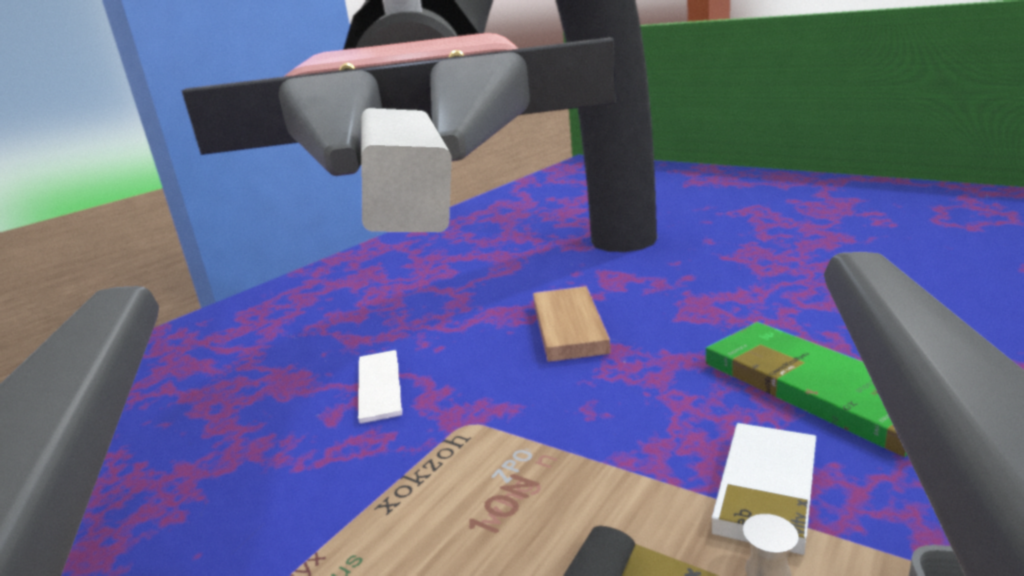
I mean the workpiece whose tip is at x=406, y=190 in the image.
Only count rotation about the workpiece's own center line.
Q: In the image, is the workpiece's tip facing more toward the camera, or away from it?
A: toward

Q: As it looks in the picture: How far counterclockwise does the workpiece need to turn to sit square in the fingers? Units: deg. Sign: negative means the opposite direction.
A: 10

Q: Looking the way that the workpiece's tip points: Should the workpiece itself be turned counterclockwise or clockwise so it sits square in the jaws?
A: clockwise

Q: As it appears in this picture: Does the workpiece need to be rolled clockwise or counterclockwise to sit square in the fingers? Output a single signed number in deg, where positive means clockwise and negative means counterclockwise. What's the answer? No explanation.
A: -10
